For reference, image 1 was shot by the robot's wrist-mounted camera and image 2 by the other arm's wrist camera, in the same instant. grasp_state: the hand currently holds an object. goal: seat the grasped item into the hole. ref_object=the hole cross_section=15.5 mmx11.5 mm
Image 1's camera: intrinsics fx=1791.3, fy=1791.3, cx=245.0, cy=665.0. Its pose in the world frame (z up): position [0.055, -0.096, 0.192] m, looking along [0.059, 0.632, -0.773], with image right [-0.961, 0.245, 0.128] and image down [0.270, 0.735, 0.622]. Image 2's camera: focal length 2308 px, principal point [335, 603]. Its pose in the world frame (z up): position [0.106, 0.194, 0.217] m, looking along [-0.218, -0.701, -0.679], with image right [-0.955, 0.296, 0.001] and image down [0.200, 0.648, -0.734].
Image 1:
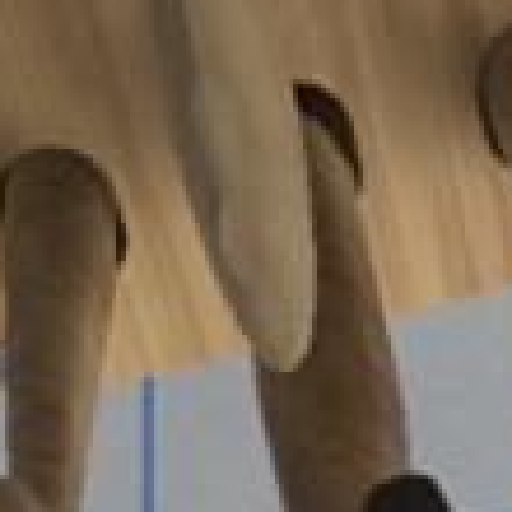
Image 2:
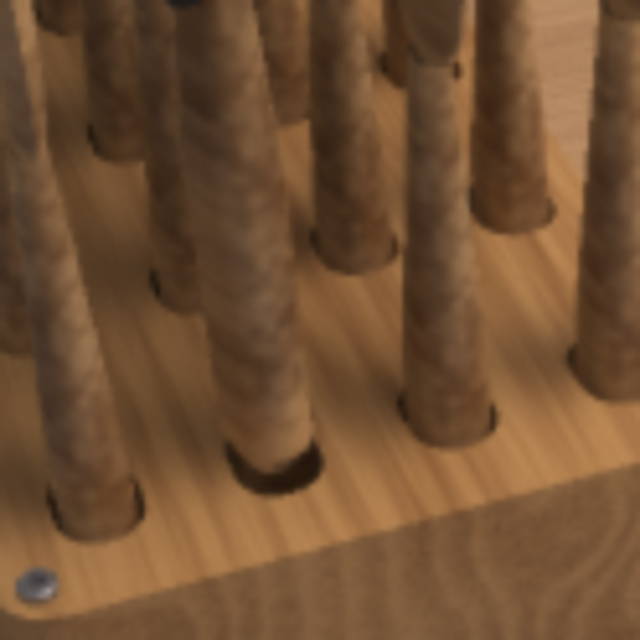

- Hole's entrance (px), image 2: [274, 456]
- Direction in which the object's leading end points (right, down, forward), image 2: [0.07, 0.71, 0.70]
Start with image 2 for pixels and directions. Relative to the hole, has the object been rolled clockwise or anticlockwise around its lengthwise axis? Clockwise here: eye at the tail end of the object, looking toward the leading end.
Anticlockwise
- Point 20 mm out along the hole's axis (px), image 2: [258, 327]
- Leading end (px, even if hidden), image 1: [290, 158]
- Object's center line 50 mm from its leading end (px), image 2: [225, 107]
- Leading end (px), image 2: [268, 453]
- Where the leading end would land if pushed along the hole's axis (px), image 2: [268, 454]
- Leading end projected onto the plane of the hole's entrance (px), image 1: [290, 157]
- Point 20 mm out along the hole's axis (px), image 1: [314, 261]
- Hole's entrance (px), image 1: [297, 160]
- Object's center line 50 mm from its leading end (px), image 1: [339, 455]
